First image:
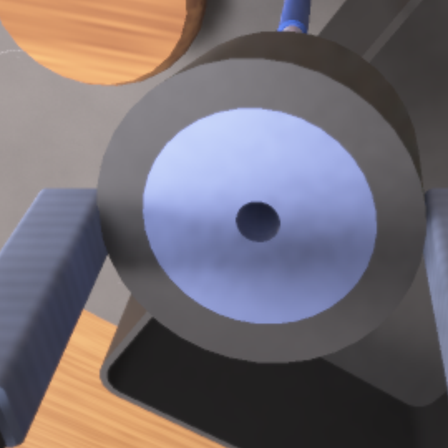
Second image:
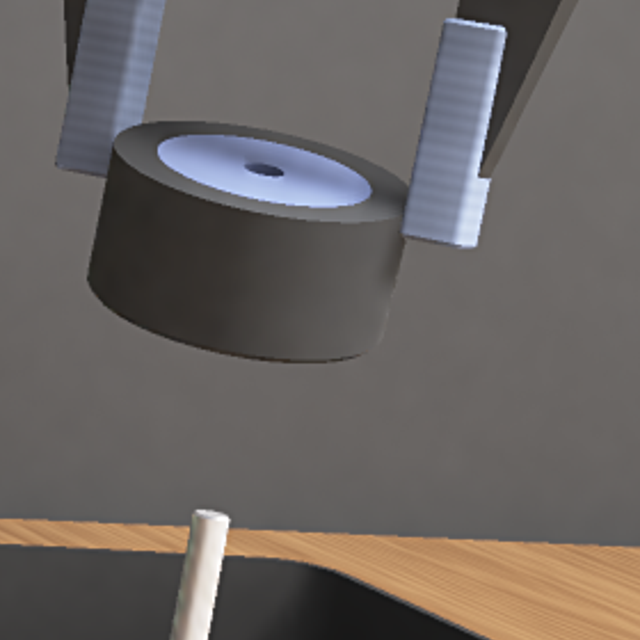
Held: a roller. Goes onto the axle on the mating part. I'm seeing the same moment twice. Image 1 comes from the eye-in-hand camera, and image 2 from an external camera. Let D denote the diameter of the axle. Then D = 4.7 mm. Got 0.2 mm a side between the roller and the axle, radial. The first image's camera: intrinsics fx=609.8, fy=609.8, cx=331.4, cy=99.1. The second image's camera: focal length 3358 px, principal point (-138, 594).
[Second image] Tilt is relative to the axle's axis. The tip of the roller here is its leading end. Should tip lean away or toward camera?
toward
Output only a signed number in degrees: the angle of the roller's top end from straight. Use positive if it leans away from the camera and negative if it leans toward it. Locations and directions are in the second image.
-11
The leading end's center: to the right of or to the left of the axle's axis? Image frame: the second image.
Left
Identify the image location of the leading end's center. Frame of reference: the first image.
(285, 161)
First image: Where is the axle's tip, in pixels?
(283, 85)
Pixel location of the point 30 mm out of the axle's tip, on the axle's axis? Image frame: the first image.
(268, 176)
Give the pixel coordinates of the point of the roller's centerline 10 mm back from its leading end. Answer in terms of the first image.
(271, 190)
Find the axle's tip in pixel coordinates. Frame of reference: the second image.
(211, 513)
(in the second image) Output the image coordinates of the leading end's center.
(233, 309)
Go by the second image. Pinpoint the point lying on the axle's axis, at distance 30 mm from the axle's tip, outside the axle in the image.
(254, 282)
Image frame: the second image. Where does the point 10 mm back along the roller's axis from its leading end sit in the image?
(250, 234)
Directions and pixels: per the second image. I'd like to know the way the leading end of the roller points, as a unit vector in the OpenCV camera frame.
[-0.16, 0.90, 0.40]
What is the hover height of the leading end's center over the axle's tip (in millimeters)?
26.1
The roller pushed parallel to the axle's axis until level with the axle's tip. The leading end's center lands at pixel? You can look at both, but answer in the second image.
(197, 510)
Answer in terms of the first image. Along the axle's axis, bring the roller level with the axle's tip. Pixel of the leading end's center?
(295, 85)
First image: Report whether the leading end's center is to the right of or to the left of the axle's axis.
Right
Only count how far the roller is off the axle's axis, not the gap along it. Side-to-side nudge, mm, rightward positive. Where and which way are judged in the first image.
-2.0 mm
